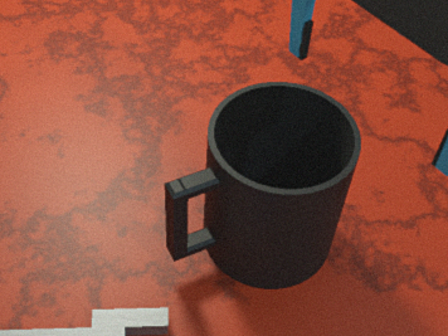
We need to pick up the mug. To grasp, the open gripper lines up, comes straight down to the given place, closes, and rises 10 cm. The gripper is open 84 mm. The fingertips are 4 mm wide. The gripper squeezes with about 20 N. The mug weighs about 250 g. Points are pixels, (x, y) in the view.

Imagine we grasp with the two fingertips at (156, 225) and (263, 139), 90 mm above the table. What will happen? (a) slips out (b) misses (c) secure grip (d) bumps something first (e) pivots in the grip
c
